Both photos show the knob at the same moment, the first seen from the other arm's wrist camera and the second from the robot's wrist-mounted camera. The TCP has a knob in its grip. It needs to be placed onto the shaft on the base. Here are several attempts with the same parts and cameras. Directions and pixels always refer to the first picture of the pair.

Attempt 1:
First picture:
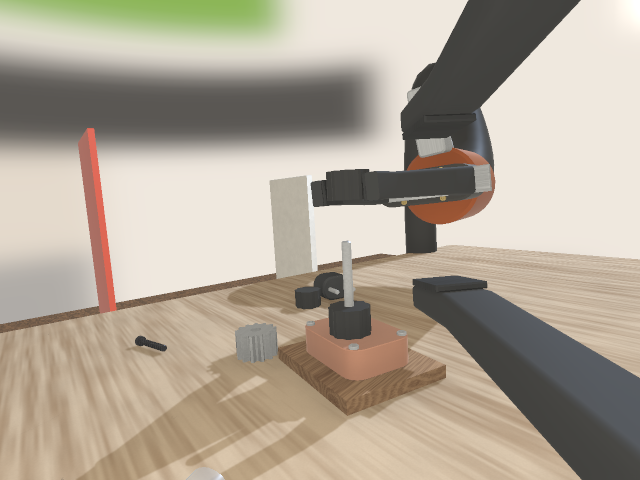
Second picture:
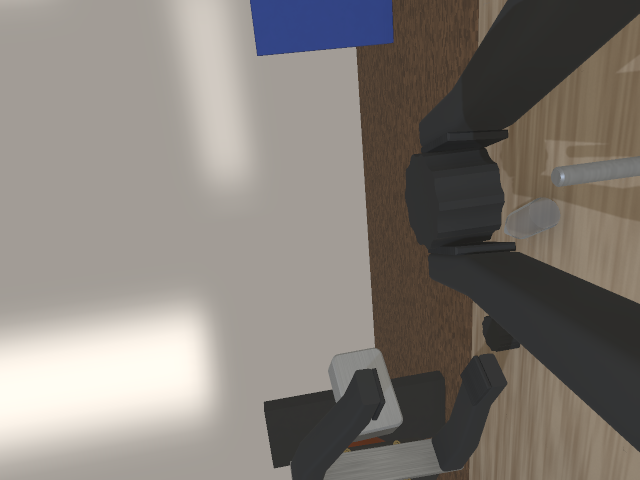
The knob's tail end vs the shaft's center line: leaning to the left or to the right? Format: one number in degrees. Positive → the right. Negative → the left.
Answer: 0
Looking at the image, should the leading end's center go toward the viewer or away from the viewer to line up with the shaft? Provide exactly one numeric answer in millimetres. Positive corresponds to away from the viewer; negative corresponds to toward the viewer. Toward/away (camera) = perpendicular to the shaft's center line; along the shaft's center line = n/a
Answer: -1.5
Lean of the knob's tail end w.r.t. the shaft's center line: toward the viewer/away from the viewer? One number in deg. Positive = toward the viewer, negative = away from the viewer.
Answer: 0
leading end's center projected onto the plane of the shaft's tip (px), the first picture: [351, 240]

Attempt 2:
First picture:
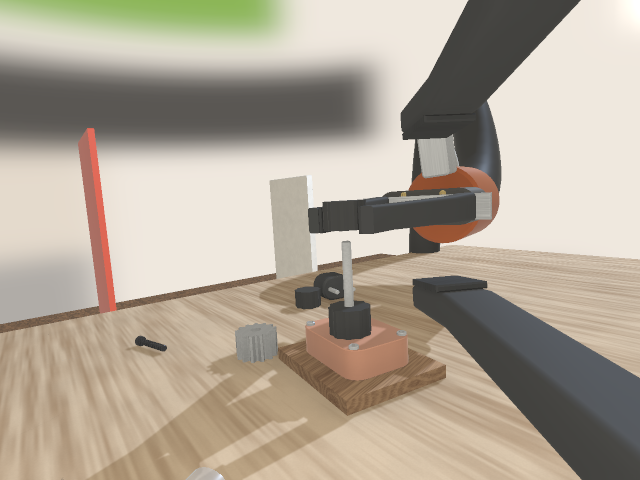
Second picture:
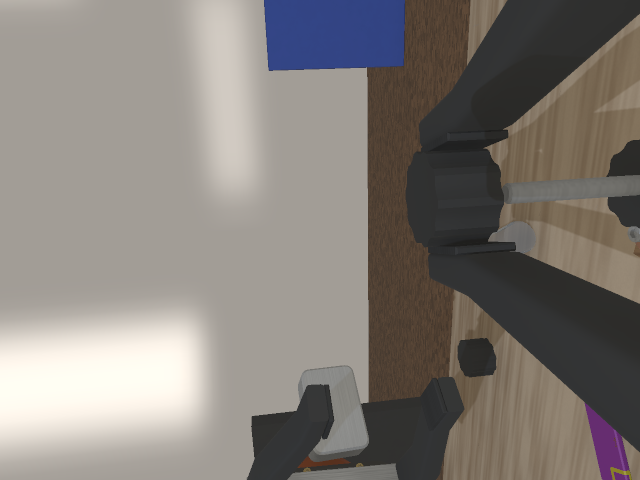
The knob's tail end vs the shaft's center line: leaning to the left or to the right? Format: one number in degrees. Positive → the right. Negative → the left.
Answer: 0
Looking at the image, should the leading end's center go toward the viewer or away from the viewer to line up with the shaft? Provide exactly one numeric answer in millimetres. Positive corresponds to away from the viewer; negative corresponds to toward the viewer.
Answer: 0.0
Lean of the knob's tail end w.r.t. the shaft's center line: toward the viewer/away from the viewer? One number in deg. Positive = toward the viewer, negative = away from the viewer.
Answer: 0
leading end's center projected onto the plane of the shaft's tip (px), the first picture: [346, 241]

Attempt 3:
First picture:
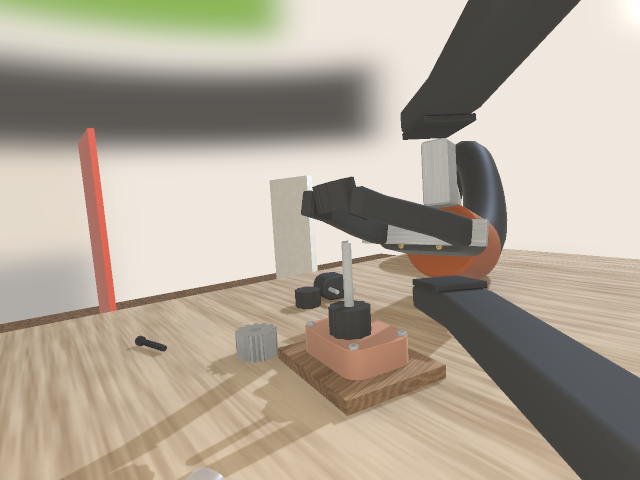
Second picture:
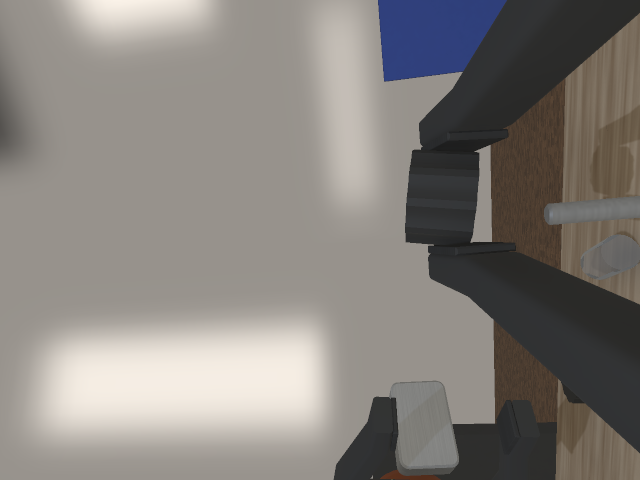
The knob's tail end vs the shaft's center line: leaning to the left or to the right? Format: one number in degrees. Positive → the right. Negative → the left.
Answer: -11
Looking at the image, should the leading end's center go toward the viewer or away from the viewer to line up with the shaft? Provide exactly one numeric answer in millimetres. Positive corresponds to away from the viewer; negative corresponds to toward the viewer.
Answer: -5.4
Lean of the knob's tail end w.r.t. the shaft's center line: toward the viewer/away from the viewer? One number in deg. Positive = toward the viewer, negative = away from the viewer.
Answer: -1
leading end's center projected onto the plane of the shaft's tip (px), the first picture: [341, 240]

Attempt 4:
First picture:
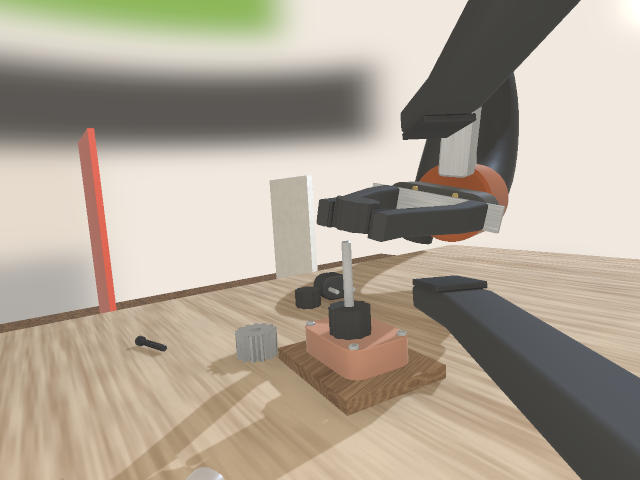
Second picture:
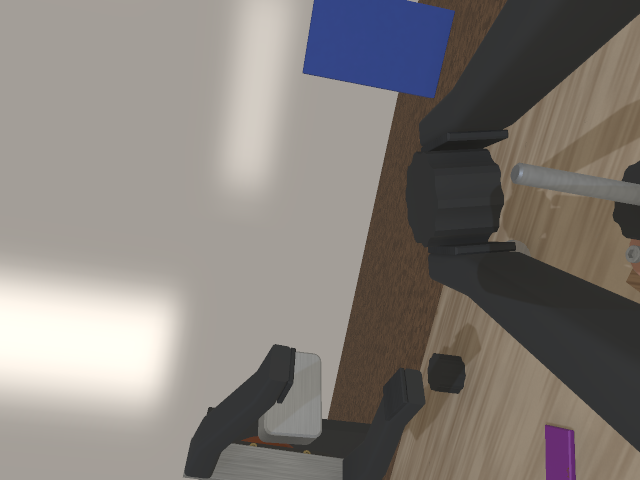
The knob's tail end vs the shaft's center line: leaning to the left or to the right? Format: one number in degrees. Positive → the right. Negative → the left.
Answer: 11
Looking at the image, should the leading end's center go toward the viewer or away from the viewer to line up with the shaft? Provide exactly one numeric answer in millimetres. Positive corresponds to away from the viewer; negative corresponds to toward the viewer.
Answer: 5.7
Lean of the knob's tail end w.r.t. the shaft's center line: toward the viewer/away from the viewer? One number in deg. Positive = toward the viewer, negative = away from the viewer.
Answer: 7
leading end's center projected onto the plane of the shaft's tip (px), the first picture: [354, 241]

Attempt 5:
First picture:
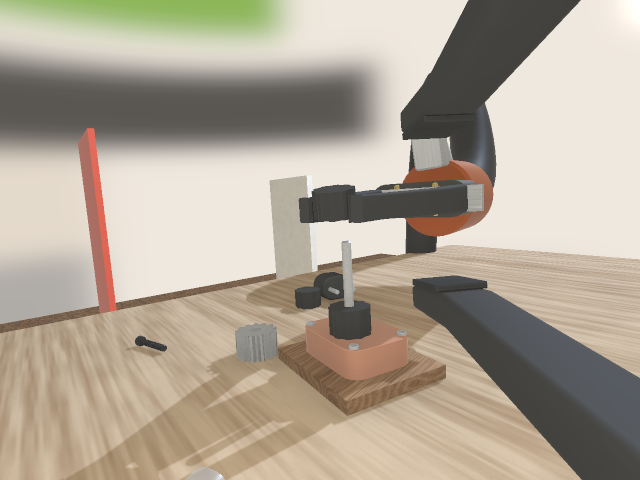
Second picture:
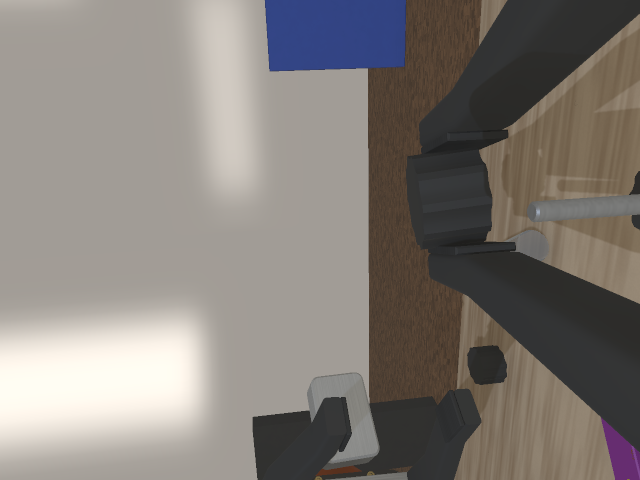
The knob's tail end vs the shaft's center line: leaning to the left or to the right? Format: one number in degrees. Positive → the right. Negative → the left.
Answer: -3
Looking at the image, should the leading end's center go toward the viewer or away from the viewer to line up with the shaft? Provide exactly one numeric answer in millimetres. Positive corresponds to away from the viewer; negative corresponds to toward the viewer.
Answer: -2.8
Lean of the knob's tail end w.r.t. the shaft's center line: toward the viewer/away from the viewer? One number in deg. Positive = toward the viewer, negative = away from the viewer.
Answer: 11
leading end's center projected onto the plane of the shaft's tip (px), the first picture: [337, 241]

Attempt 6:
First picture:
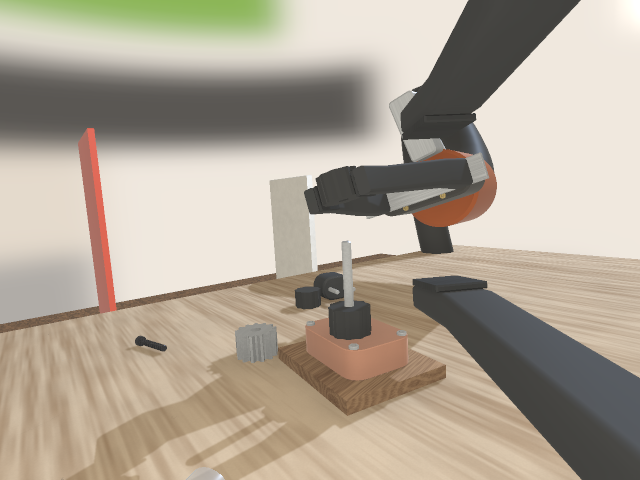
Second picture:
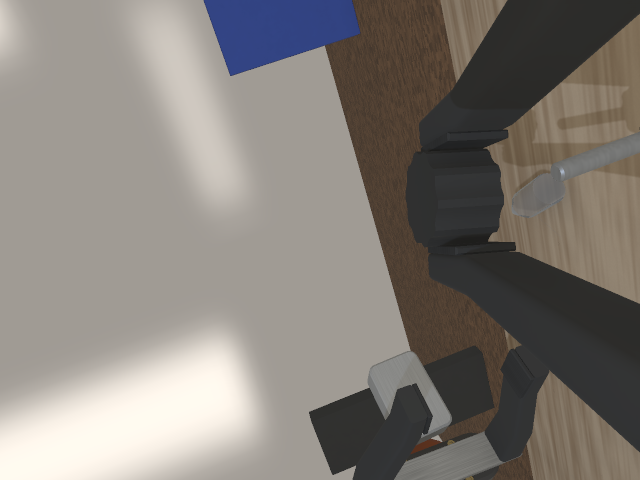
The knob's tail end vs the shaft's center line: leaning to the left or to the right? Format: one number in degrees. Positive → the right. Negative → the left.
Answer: -13
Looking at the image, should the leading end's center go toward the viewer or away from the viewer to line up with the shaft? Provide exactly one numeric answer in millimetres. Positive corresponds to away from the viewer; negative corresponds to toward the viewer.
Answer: -2.9
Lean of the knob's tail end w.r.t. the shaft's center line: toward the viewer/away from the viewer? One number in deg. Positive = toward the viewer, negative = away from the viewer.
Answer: -9
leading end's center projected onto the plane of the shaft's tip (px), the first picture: [345, 240]
